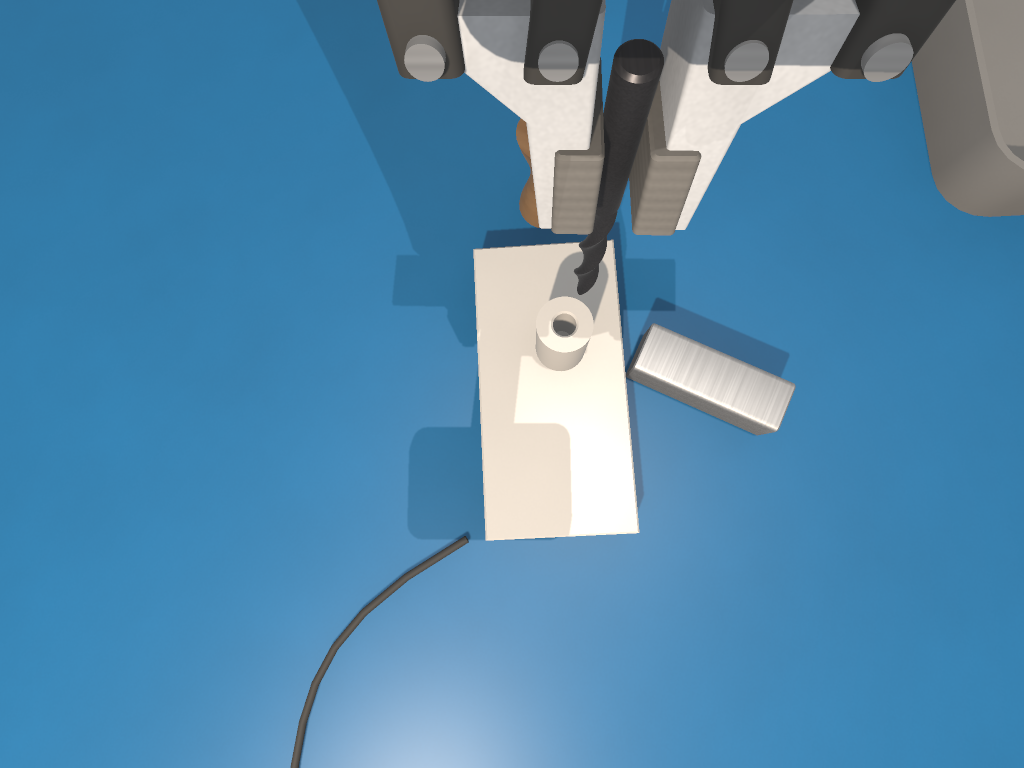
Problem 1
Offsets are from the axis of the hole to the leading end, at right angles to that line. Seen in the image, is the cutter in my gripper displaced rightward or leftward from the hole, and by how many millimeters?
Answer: Rightward, 2.6 mm
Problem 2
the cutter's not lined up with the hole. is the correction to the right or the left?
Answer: to the left
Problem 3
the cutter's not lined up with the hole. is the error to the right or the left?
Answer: to the right
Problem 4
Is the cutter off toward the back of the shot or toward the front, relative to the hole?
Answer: Toward the back
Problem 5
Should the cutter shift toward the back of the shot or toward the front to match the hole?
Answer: Toward the front
